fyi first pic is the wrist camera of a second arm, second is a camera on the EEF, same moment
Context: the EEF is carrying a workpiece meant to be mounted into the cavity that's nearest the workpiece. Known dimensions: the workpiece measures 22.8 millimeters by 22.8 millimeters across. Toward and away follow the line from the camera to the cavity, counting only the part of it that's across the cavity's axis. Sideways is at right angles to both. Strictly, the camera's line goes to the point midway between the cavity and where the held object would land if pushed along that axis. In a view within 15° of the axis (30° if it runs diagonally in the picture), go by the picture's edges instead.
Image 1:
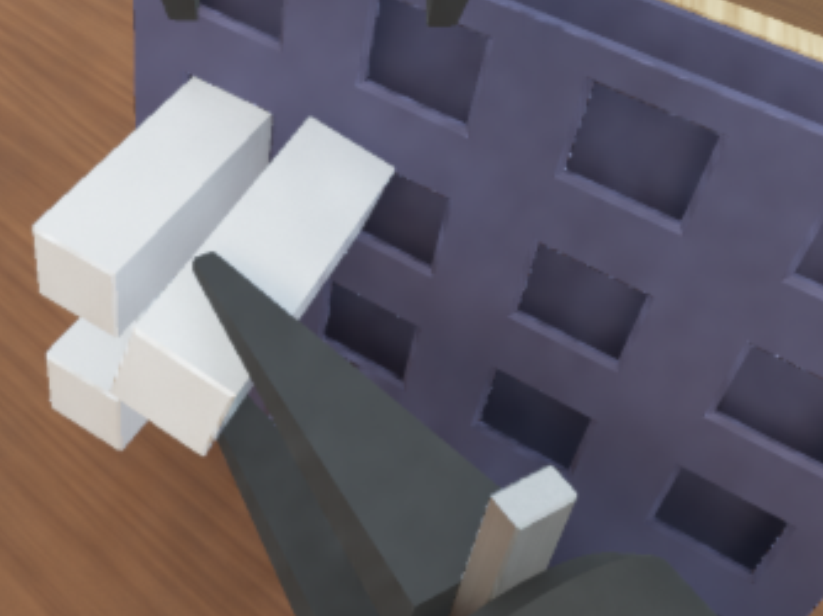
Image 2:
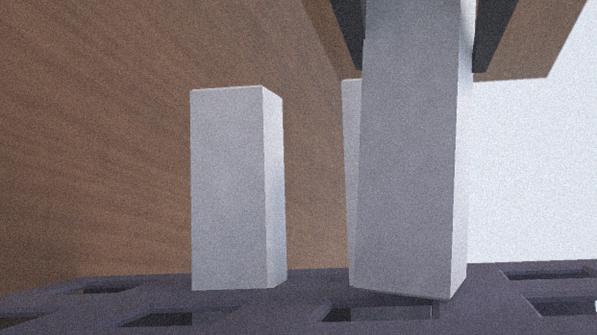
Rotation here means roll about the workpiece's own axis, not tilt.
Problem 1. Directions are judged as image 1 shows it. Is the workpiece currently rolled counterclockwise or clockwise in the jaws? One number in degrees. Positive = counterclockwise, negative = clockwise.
-14
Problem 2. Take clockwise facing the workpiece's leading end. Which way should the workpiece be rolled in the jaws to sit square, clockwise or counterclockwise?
Clockwise
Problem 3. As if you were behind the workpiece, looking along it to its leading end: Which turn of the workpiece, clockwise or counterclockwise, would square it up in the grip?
Counterclockwise
